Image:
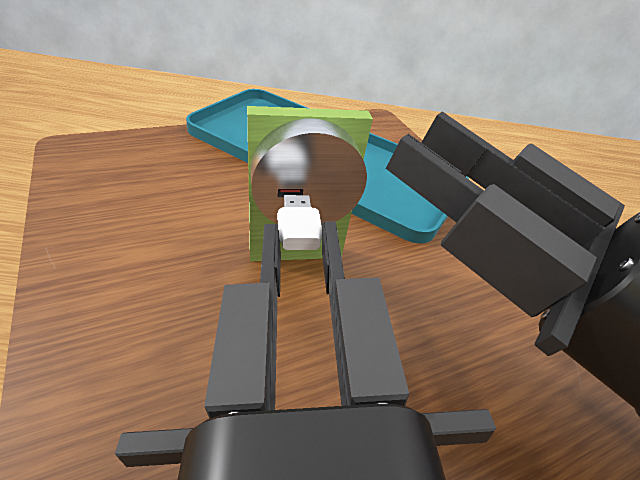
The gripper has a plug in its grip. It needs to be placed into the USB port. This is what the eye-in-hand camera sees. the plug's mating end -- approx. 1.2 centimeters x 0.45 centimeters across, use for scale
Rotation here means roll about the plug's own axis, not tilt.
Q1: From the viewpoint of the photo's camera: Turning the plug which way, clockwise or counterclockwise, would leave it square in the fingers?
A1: Counterclockwise
